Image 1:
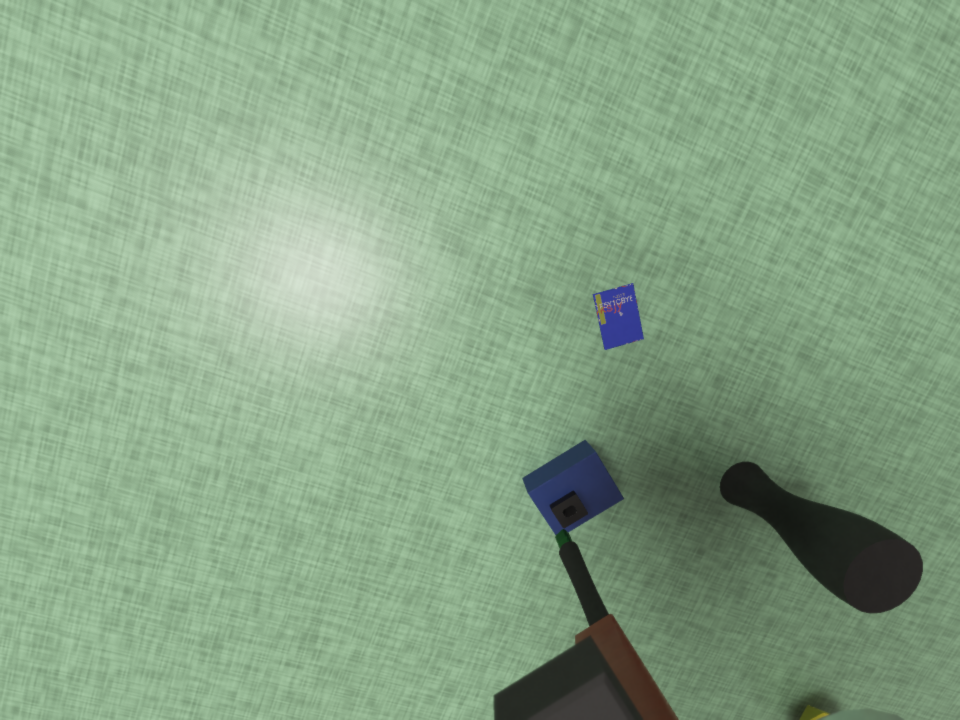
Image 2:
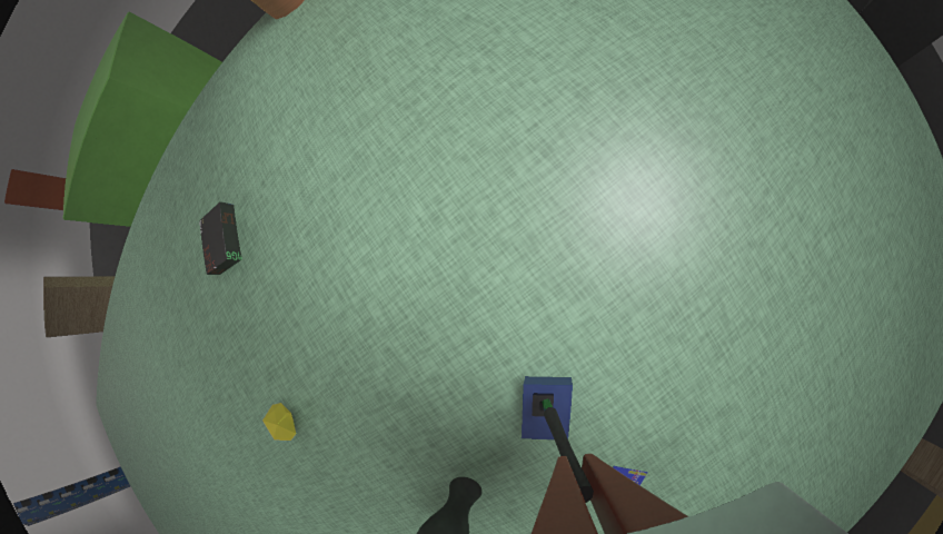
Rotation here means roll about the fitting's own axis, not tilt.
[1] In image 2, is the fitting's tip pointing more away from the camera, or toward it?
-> Away
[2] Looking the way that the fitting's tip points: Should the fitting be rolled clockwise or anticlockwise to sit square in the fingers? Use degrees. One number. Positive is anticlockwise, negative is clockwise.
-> -11
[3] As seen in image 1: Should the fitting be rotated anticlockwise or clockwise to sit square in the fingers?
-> Clockwise
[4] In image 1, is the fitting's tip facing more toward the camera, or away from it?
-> Away
